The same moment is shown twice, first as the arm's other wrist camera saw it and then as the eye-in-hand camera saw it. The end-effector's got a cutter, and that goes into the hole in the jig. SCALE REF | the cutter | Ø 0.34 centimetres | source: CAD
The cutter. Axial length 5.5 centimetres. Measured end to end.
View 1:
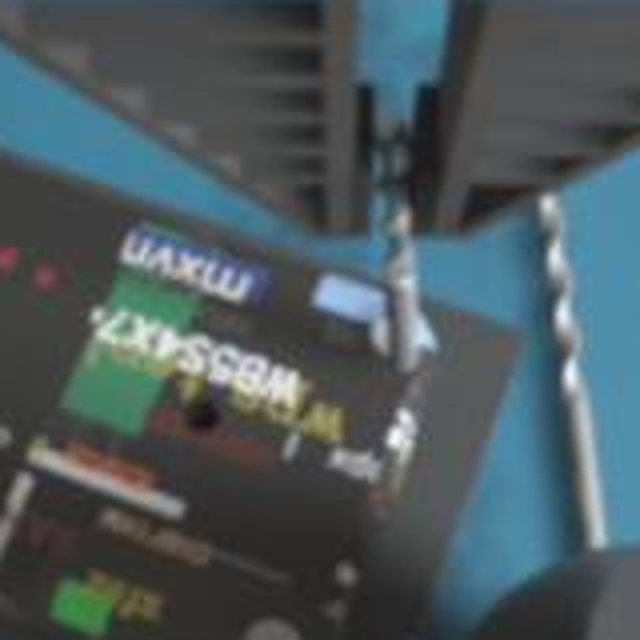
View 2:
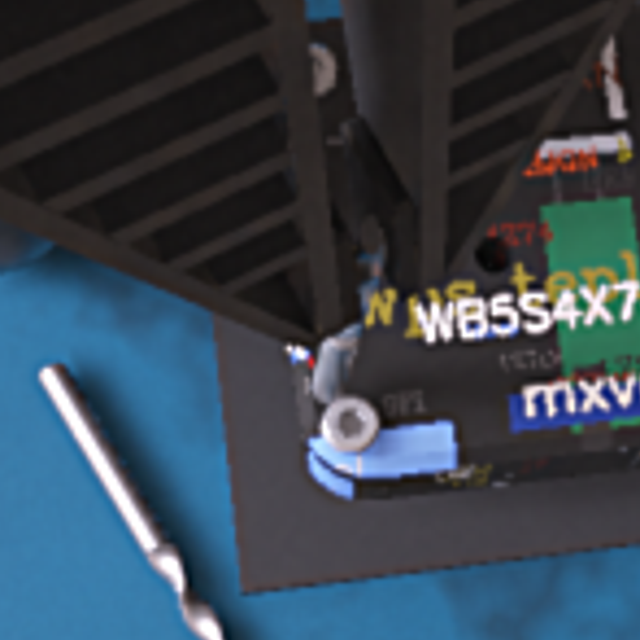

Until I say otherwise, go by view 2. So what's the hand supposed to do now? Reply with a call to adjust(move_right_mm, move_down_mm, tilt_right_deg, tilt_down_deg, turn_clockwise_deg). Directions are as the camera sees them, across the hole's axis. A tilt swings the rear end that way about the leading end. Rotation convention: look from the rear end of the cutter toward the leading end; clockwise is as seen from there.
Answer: adjust(17.9, -16.3, -4, 1, 0)
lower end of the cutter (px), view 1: (402, 359)
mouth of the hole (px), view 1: (202, 415)
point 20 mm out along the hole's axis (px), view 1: (188, 356)
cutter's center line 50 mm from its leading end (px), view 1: (390, 153)
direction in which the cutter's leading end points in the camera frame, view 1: [0.06, 0.47, 0.88]
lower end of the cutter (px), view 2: (327, 387)
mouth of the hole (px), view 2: (493, 255)
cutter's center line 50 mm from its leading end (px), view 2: (365, 255)
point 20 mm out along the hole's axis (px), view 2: (509, 200)
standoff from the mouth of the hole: 0.39 cm
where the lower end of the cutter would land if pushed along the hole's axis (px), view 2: (328, 395)
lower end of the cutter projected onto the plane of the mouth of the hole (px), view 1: (401, 371)

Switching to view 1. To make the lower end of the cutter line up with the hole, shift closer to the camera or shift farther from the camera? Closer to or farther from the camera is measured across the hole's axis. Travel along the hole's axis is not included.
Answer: closer

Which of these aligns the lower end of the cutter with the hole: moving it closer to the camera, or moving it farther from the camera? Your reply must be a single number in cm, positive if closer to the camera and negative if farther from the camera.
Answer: 0.43
